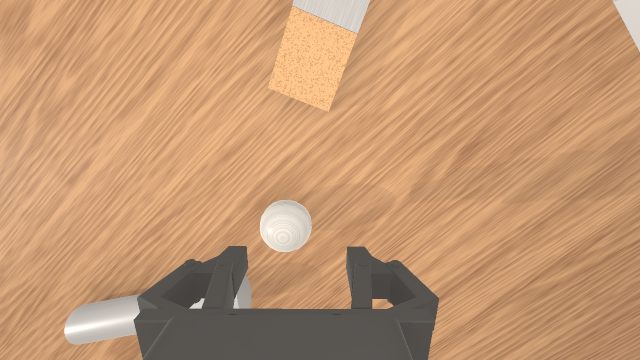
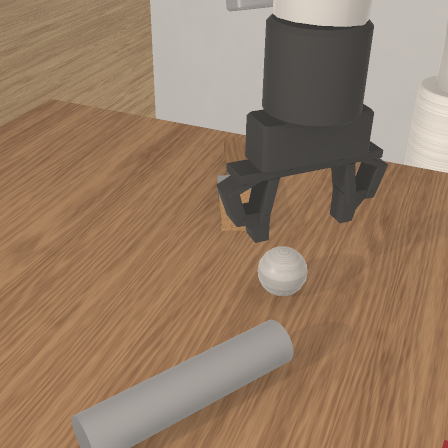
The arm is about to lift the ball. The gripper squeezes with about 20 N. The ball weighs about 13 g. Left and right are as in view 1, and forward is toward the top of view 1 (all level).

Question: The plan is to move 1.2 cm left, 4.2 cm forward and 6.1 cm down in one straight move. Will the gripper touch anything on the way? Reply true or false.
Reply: true

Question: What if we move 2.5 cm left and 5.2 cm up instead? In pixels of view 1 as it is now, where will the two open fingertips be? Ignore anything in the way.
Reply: [135, 344] and [290, 344]

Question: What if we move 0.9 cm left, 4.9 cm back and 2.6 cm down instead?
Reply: [250, 298] and [327, 298]
